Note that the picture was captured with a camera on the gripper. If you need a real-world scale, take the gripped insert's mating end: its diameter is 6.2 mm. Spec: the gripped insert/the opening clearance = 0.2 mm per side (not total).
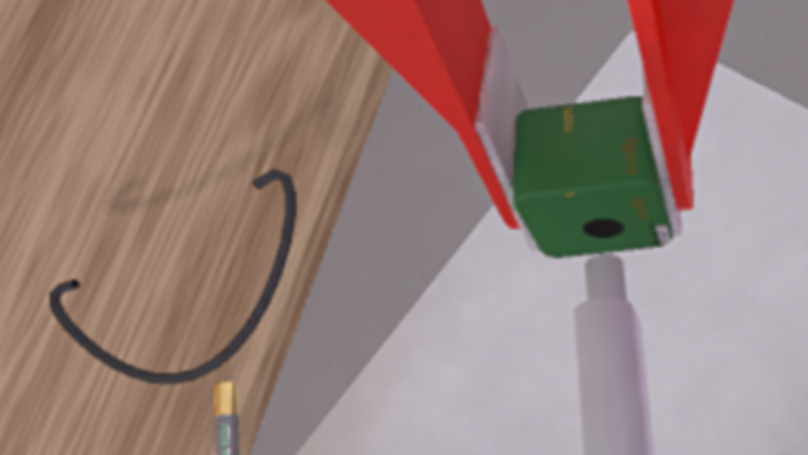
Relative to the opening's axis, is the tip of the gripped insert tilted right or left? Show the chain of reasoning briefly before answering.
Tip at (603, 263)
20 mm back along its center line: (614, 385)
If it were straight, that would be at (605, 385)
The difference has a component of 8.5 px right
At about 6.9 px/mm, that's 8.5 / 6.9 = 1.2 mm
Its tail end leans asin(1.2 / 20) = 3° that way, so its tip points left
Final answer: Left
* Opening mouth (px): (603, 228)
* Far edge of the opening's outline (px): (603, 238)
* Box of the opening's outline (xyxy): [582, 218, 624, 238]
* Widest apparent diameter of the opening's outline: 42 px
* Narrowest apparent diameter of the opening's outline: 20 px
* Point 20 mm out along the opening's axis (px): (605, 346)
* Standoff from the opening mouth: 6.3 mm
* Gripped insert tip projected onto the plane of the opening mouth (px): (603, 227)
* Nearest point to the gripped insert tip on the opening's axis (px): (604, 263)
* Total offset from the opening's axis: 0.2 mm
